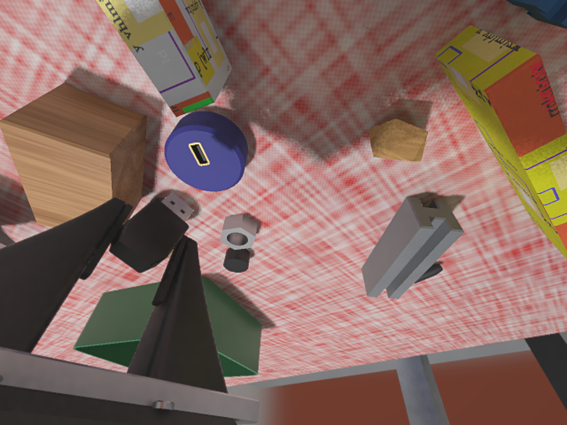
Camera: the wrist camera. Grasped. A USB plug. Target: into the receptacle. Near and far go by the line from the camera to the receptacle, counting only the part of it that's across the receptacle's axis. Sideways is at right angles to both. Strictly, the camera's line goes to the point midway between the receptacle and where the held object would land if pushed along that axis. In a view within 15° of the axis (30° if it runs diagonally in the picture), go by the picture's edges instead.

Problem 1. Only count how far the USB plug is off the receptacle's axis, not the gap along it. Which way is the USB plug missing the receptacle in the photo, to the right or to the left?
It's missing it to the right.
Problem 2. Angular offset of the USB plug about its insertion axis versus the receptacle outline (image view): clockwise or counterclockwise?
counterclockwise
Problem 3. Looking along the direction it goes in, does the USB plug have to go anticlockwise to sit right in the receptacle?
No
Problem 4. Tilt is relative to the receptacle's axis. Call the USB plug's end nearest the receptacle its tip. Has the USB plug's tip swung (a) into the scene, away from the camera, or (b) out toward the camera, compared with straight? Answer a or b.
a
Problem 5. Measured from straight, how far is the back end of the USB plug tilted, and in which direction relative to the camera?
11°, toward the camera
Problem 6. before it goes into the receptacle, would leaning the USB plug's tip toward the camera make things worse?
no
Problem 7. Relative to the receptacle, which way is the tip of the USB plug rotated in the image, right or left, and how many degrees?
Right, 12 degrees
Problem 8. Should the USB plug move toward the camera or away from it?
away
